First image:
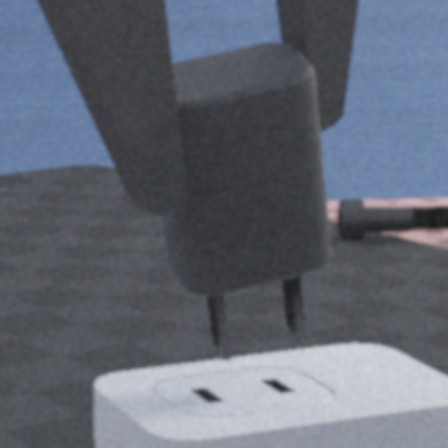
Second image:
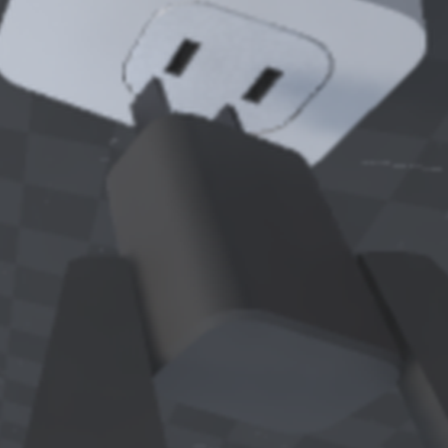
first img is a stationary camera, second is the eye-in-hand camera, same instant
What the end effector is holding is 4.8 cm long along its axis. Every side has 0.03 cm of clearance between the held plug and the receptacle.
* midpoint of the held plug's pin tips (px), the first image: (259, 343)
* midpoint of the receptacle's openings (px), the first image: (242, 390)
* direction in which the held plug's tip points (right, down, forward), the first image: [0.17, 0.86, 0.49]
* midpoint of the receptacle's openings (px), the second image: (221, 72)
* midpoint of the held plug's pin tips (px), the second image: (181, 104)
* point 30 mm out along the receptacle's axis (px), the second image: (207, 223)
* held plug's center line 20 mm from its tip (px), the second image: (211, 196)
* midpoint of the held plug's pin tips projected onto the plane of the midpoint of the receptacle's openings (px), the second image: (185, 75)
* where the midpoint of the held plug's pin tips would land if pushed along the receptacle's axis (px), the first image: (259, 382)
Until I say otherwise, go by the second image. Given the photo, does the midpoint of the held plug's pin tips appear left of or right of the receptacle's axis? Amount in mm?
5 mm left
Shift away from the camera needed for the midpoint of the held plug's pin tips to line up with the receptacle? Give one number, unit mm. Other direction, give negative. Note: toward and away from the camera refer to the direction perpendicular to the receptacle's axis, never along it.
-1
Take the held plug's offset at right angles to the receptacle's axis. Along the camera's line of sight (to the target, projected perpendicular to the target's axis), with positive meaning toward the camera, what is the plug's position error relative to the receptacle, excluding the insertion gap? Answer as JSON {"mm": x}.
{"mm": -1}
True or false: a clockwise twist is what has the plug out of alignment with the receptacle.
True
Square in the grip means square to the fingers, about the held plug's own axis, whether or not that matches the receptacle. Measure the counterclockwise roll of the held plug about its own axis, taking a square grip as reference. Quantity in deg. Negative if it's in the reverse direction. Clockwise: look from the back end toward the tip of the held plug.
-27
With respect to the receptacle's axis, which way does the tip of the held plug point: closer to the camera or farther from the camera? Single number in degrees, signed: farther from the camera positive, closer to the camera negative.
5
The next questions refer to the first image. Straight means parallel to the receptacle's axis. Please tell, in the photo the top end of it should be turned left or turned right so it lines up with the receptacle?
right
